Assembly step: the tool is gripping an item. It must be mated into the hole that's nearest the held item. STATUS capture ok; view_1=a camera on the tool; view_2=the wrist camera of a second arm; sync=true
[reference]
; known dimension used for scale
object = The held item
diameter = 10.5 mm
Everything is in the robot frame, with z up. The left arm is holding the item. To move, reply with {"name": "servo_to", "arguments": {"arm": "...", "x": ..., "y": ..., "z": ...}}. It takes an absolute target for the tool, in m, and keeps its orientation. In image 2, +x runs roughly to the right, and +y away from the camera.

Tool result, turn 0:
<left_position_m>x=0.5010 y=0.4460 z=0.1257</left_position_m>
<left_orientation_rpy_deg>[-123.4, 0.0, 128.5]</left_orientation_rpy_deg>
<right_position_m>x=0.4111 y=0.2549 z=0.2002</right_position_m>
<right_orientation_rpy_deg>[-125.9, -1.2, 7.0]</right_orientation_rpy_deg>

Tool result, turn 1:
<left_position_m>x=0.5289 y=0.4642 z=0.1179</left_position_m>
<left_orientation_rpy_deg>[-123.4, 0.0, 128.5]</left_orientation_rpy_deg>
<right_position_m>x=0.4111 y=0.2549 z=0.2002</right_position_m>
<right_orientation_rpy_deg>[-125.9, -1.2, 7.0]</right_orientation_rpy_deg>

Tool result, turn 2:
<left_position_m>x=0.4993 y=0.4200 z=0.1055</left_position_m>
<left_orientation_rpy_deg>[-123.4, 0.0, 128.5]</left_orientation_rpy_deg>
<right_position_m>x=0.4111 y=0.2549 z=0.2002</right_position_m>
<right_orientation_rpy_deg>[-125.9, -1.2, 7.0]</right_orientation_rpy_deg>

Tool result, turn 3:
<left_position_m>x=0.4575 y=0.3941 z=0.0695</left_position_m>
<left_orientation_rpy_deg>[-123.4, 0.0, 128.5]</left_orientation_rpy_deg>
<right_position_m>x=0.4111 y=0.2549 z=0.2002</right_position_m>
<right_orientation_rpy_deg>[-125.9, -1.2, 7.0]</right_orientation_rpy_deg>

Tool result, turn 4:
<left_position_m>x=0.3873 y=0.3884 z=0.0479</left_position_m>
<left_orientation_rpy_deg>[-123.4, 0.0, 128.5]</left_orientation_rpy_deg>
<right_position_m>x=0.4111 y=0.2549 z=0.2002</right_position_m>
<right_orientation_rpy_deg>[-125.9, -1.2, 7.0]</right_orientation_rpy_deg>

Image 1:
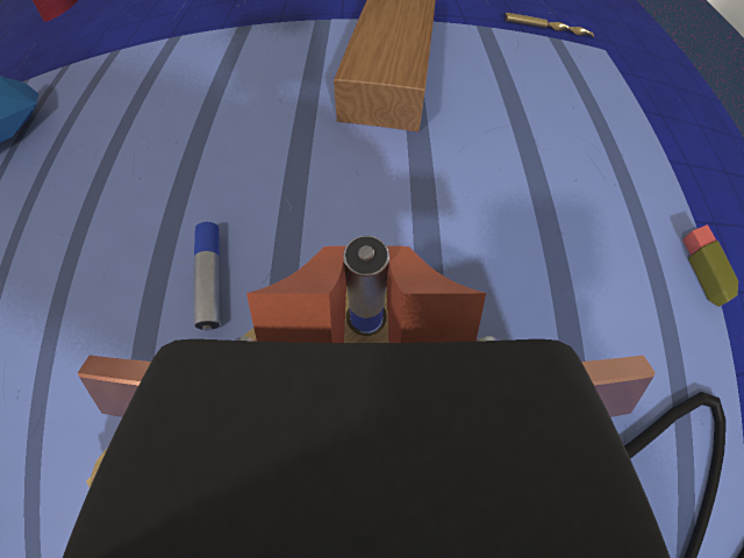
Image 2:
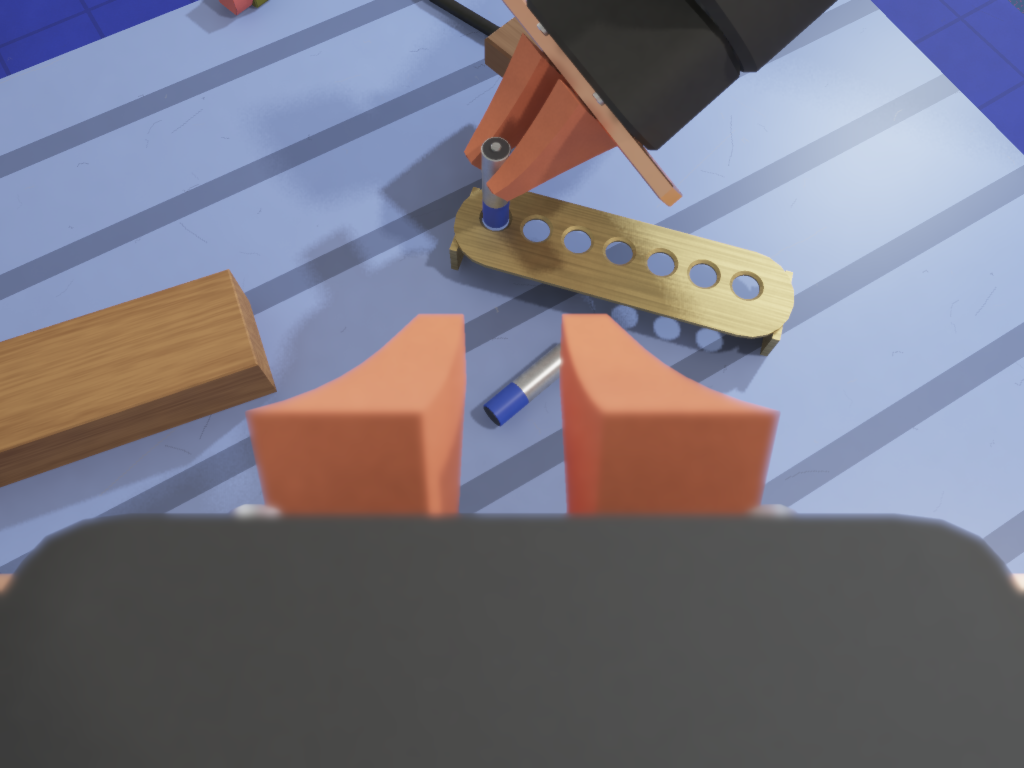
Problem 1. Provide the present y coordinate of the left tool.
0.3884
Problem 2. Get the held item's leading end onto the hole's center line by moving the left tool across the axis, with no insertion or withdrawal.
{"name": "servo_to", "arguments": {"arm": "left", "x": 0.3873, "y": 0.3884, "z": 0.0479}}
